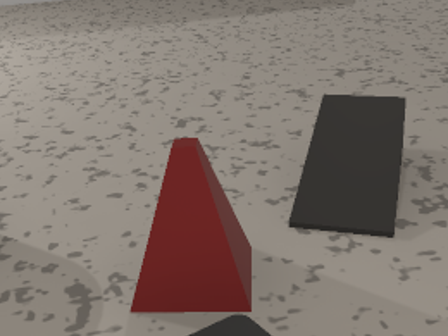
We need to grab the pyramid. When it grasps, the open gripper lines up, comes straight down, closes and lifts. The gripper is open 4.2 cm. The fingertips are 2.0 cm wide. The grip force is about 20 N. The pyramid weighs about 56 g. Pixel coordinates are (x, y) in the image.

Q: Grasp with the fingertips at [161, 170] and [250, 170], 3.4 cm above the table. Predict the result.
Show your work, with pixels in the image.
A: Way in: clear.
Between the pads: nothing. They close 1.2 cm to the side of it.
Answer: The fingers miss it, and close on air.
